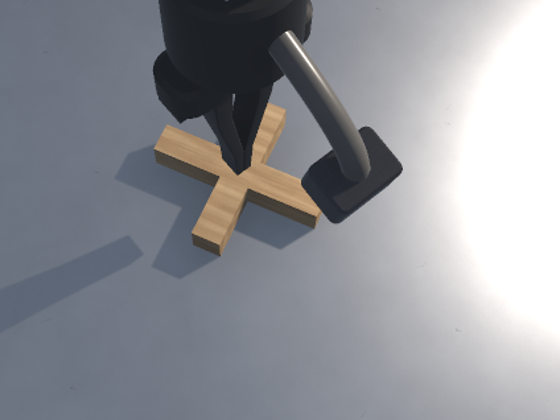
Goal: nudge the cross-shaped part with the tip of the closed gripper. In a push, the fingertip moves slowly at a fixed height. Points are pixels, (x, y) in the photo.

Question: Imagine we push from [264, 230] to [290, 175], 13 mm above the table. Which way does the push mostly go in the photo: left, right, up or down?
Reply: up

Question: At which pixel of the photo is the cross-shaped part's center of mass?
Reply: [240, 176]

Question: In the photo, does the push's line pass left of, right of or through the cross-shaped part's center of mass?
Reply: Right of it

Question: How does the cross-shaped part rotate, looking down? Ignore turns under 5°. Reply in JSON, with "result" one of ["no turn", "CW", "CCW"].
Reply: {"result": "CCW"}
